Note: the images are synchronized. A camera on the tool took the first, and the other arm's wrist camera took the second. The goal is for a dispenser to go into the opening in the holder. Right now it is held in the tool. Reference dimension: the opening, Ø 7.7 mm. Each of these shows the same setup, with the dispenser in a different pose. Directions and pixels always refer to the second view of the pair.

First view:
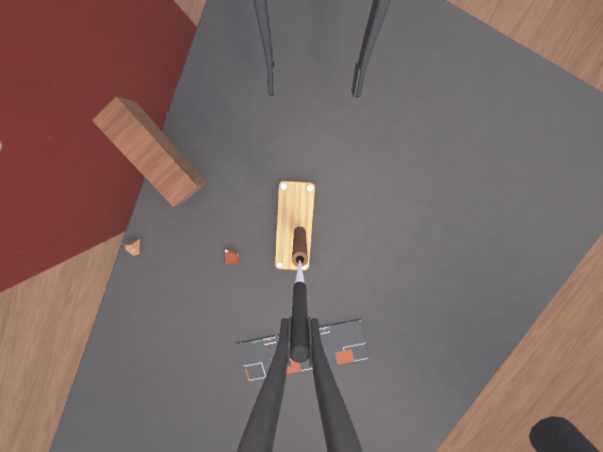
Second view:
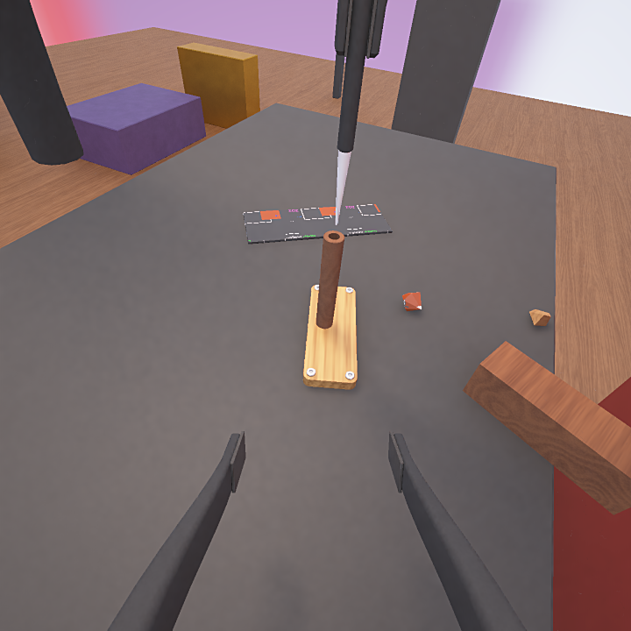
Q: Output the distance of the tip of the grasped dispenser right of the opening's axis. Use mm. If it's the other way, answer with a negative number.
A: +0.5

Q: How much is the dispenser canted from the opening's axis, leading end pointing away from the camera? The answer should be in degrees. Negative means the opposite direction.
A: 0

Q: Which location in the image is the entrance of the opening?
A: (334, 236)

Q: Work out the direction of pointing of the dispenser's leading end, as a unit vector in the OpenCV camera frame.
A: [-0.06, 0.69, 0.72]

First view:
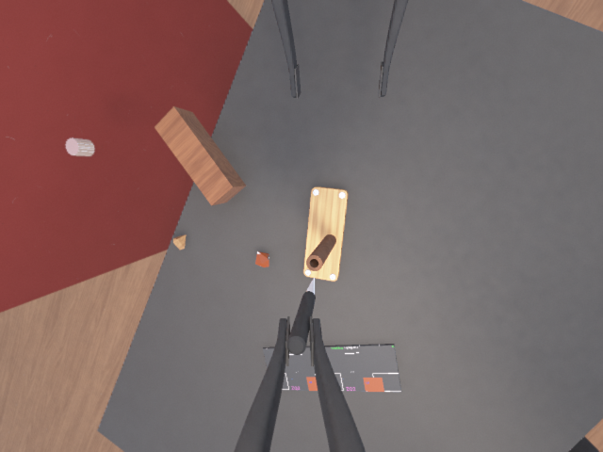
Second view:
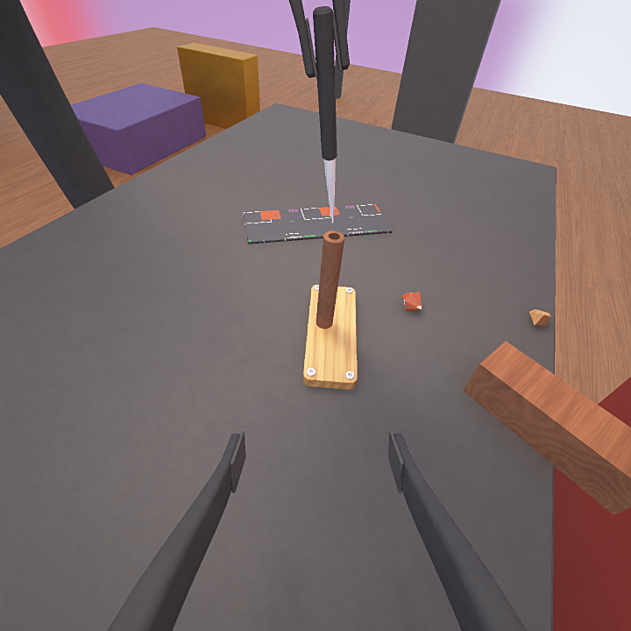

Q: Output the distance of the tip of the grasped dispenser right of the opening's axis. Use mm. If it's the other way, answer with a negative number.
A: -2.0

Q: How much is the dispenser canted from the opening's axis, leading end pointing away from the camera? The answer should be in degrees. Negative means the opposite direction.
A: +6

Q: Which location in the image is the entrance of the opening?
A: (334, 236)

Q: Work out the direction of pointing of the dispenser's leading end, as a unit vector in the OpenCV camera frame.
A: [0.07, 0.62, 0.78]
